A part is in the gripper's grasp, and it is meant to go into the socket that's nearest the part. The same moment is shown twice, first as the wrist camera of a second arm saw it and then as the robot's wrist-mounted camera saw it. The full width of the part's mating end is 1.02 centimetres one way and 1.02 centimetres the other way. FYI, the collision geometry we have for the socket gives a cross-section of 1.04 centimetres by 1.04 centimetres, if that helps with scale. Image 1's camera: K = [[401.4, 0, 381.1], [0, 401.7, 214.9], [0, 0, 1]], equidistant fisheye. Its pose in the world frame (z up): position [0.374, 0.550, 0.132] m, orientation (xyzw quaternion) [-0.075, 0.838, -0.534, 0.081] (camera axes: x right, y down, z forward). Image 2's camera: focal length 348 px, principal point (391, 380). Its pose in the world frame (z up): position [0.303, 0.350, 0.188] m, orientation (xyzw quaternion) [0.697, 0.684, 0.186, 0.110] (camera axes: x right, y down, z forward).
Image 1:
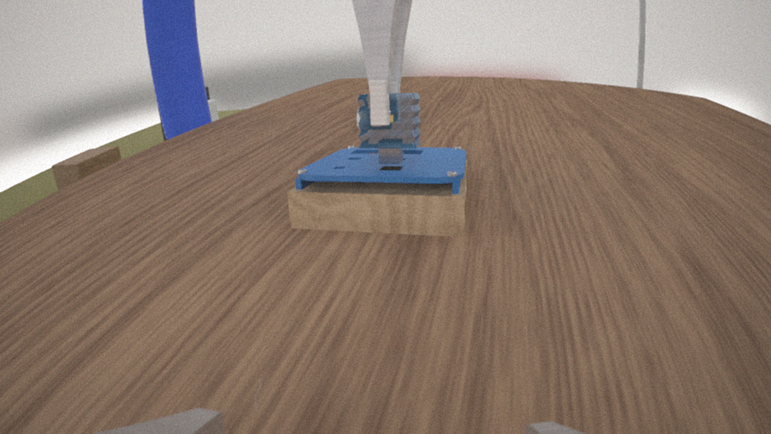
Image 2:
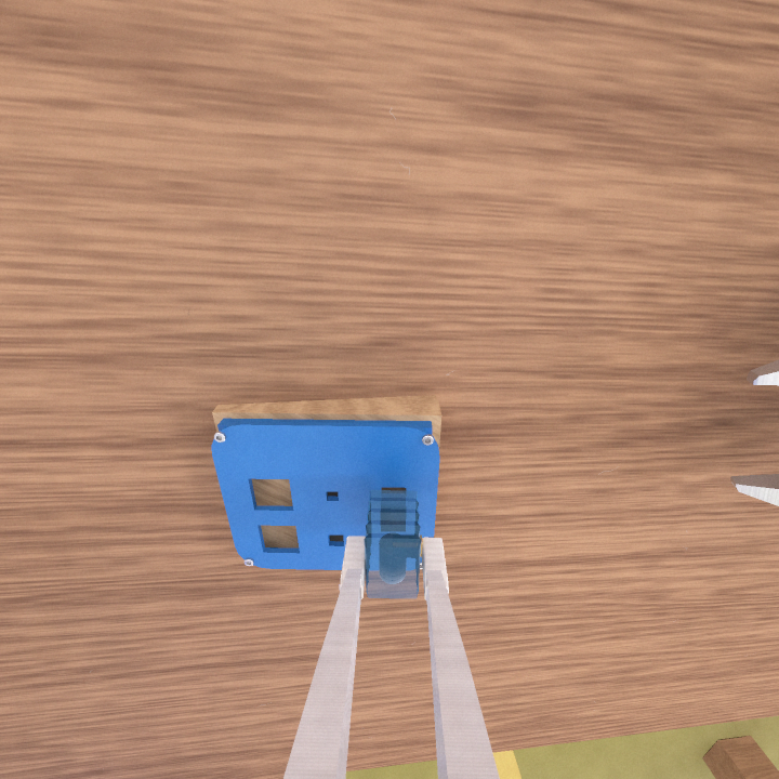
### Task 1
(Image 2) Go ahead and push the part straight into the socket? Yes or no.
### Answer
Yes. It's lined up and straight, so slide it straight in.
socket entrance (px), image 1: (391, 168)
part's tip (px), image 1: (391, 162)
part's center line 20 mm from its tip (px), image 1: (390, 121)
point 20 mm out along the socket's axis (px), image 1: (390, 127)
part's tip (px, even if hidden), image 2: (393, 502)
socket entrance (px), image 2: (393, 497)
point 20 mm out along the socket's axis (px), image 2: (393, 534)
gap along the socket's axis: 3.0 mm
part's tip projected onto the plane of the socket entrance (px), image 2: (393, 497)
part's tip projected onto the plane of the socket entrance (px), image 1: (391, 168)
